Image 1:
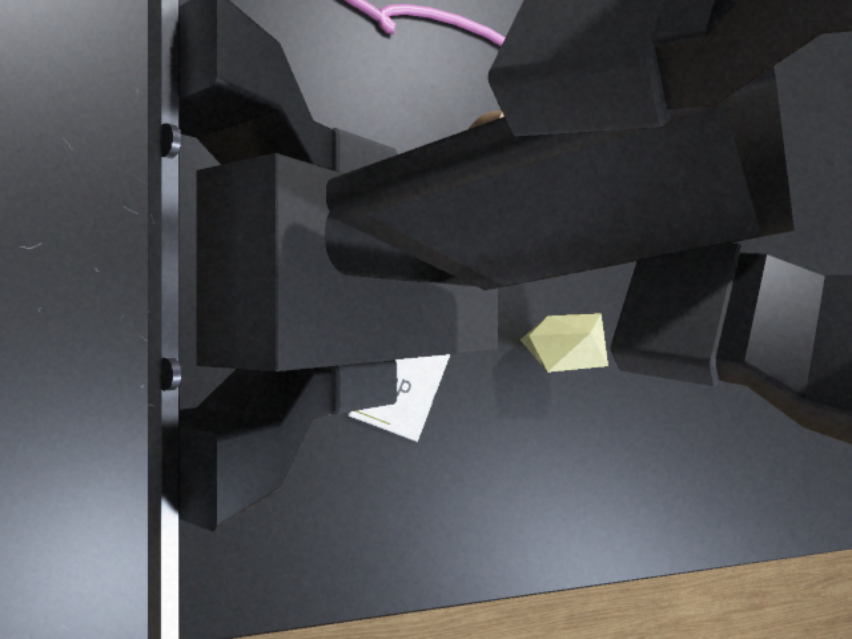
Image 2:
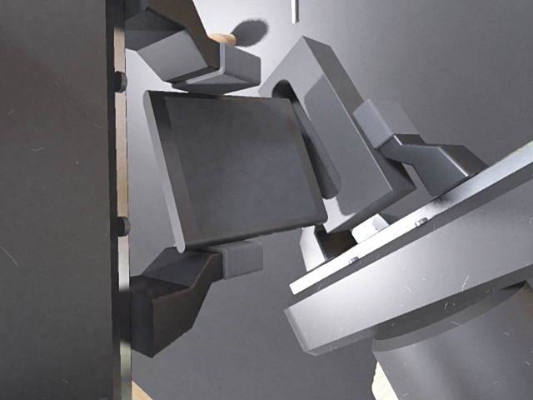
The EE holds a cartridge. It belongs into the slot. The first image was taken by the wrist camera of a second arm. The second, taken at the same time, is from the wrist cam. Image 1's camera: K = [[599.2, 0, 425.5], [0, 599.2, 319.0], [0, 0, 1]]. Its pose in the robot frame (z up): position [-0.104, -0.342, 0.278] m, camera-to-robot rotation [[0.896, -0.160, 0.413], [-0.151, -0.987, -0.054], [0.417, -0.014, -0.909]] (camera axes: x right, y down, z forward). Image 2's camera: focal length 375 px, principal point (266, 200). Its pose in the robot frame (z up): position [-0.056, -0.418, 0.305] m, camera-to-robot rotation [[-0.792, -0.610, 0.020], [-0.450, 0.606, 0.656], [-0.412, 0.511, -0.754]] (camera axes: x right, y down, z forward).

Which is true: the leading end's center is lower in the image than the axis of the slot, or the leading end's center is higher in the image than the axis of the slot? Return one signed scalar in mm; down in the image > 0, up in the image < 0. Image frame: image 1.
-1.4

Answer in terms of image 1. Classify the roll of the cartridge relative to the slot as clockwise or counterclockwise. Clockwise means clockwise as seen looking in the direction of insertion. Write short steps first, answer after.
Across its leading end, its midline runs from (423, 227) to (424, 261)
Matched to the slot, that would run from (421, 226) to (425, 262)
So it's rolled about 10° clockwise
=> Clockwise

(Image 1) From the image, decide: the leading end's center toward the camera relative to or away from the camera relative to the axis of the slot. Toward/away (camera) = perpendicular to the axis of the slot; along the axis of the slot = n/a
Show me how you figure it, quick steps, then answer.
Image 1: leading end at (423, 244), slot at (422, 251)
Image 2: leading end at (303, 159), slot at (303, 136)
Let g be the gap along the axis, d the offset away from image 1's camera, and s the offset downward in image 1
s ≈ -1.4 mm
In image 1 it looks 0.3 mm out along the axis: 0.84 g + 0.55 d = 0.3
In image 2 it looks 9.2 mm across the axis (down is positive): -0.65 d - 0.76 s = 9.2
Solving: g = 8.6 mm, d = -12.5 mm
=> Toward

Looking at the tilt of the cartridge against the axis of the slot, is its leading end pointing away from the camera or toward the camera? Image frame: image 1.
Toward

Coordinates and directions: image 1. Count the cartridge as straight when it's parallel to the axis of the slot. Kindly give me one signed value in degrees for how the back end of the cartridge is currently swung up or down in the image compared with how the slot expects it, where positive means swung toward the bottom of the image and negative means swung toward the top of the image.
-8°

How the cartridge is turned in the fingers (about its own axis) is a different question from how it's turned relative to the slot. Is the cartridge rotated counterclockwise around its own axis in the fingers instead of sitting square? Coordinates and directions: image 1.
Yes
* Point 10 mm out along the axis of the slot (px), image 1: (463, 248)
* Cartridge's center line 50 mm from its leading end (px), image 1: (708, 171)
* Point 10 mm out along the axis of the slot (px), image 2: (287, 135)
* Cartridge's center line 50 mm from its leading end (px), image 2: (190, 166)
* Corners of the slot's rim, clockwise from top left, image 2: (284, 74), (345, 187), (323, 203), (268, 93)
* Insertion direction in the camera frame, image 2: [0.72, -0.05, 0.69]
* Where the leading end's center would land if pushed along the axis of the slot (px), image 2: (316, 160)
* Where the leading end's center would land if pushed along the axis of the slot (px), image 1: (387, 247)
